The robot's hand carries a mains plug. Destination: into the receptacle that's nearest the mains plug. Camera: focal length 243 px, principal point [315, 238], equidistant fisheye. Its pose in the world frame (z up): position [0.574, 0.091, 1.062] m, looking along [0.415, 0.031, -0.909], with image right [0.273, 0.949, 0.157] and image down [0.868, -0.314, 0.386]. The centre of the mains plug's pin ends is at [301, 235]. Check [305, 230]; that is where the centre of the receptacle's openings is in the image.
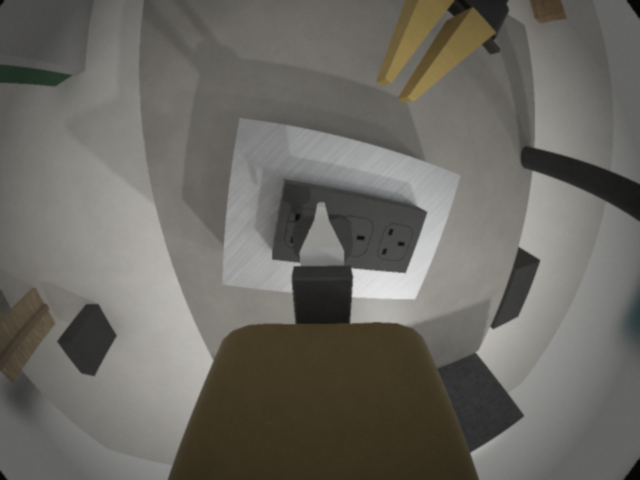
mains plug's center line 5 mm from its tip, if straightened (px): [302, 237]
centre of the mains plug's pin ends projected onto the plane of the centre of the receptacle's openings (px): [299, 229]
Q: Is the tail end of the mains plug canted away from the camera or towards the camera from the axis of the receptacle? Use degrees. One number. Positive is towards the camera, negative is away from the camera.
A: 5
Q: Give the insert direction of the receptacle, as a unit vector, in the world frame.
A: [0.00, 0.00, -1.00]
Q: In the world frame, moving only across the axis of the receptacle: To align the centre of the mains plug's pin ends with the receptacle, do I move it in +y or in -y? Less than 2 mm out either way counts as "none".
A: +y
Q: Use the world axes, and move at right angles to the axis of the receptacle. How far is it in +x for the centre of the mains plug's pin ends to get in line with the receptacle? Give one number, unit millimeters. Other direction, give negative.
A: 2
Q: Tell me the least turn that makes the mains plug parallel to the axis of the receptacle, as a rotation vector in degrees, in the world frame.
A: [29, 4, 0]
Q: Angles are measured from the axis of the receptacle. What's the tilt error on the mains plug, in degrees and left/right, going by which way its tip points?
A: 29° left
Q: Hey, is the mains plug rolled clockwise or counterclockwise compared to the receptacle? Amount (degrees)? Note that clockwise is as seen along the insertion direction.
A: counterclockwise, 14 degrees
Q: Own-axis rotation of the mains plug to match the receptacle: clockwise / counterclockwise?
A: clockwise
